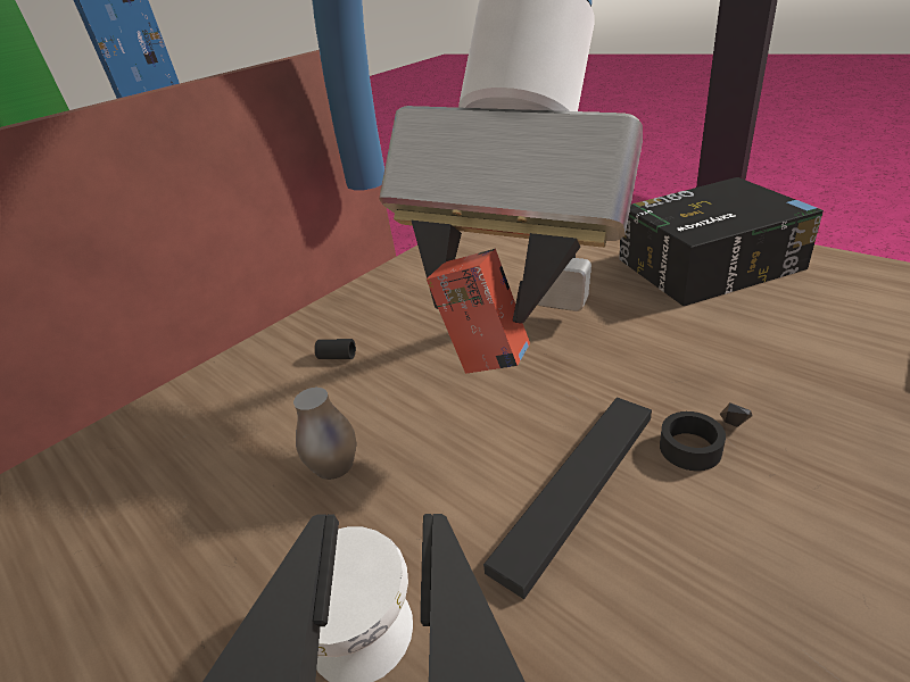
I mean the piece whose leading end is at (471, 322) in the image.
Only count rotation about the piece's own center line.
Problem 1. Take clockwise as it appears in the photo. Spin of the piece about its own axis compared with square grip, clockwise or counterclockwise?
counterclockwise
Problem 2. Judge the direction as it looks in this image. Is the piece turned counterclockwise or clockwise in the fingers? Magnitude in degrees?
counterclockwise, 22 degrees
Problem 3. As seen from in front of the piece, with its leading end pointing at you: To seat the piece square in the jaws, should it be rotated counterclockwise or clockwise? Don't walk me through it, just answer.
clockwise
